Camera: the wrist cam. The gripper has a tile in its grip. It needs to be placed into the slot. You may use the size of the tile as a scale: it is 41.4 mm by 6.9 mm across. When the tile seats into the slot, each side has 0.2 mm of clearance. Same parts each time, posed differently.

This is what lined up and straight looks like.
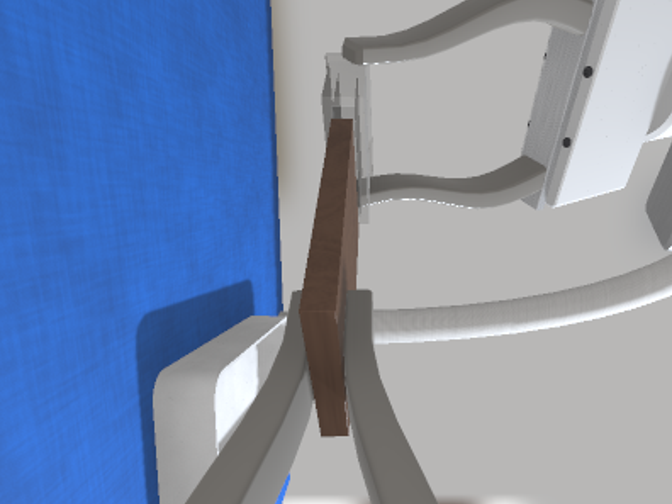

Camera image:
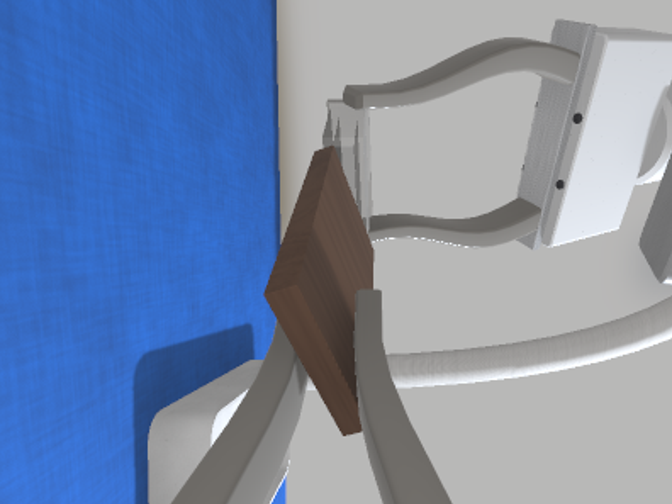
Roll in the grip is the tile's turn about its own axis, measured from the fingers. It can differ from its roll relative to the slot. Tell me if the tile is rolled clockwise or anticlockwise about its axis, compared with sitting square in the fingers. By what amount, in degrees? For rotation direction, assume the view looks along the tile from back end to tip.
anticlockwise, 18 degrees
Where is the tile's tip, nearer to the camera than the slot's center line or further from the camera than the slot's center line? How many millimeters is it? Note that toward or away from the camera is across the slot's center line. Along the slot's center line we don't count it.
nearer, 2.4 mm
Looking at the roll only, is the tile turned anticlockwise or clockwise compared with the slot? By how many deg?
anticlockwise, 18 degrees
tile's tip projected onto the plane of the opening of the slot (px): (346, 197)
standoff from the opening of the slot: 5.5 mm

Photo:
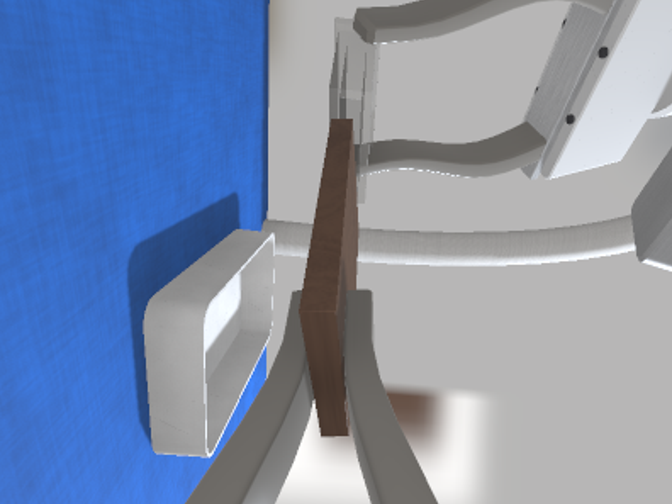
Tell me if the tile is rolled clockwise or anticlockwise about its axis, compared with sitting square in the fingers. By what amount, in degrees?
0 degrees
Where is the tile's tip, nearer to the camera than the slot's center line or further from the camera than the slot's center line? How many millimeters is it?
nearer, 0.1 mm
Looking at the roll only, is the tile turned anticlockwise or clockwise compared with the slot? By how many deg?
anticlockwise, 5 degrees
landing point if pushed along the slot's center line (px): (349, 152)
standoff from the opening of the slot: 14.2 mm

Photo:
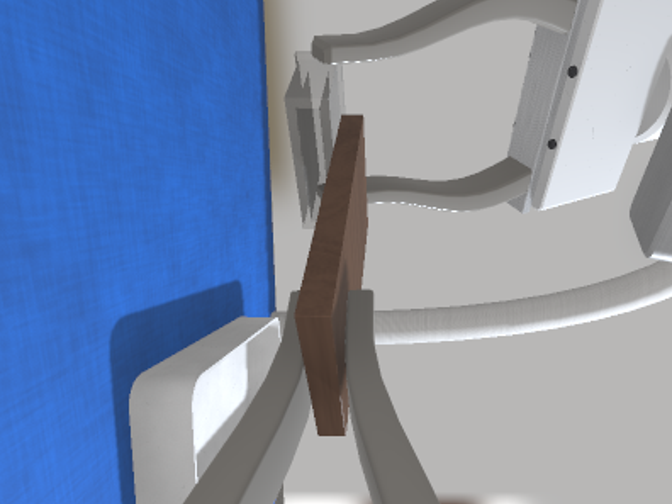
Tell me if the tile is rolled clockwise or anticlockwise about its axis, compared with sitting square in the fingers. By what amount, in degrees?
0 degrees
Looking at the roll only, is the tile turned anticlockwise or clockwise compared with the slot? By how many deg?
0 degrees
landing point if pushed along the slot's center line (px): (356, 170)
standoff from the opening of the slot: 2.5 mm
